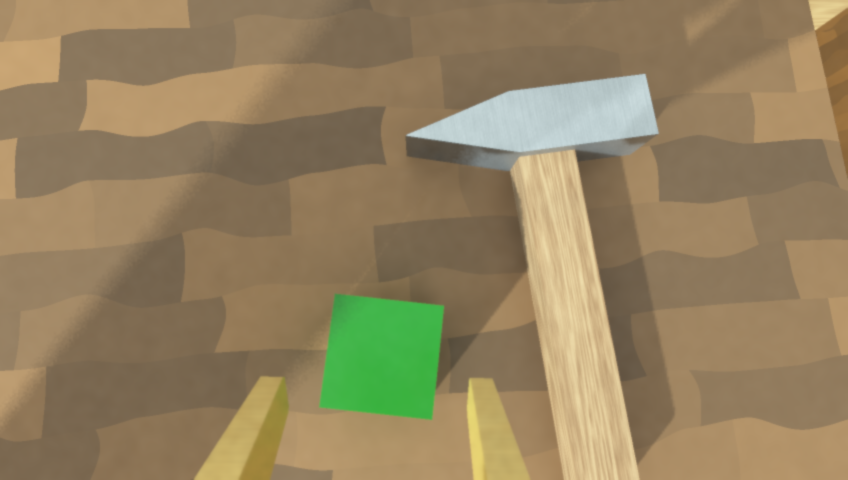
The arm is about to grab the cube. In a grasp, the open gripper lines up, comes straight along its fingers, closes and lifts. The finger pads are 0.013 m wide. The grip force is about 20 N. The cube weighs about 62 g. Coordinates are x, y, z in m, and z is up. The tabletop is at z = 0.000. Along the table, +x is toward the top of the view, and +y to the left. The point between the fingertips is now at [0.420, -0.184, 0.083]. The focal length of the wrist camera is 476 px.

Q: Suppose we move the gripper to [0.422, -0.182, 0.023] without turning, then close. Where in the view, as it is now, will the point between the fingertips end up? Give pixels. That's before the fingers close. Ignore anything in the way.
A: [385, 363]

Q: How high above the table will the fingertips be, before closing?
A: 0.023 m

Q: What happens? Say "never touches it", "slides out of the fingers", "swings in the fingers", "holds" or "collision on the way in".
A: holds

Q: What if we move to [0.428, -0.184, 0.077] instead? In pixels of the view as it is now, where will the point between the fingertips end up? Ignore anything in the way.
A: [380, 360]

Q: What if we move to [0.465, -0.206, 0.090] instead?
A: [456, 227]

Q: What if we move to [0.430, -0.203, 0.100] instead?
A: [449, 362]

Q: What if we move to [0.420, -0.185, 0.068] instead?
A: [384, 384]

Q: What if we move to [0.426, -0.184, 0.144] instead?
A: [347, 423]

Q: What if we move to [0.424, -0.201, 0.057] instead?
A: [436, 368]
